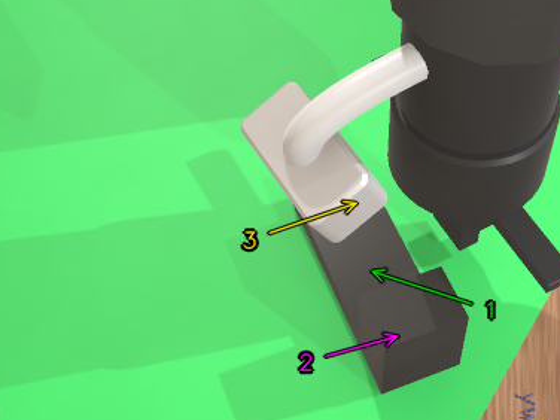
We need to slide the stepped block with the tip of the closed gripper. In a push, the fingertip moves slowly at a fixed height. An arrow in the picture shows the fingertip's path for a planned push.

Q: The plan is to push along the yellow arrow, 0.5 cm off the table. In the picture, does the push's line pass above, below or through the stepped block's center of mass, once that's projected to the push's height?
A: Above it

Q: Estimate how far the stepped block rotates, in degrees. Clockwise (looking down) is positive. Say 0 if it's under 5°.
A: 28
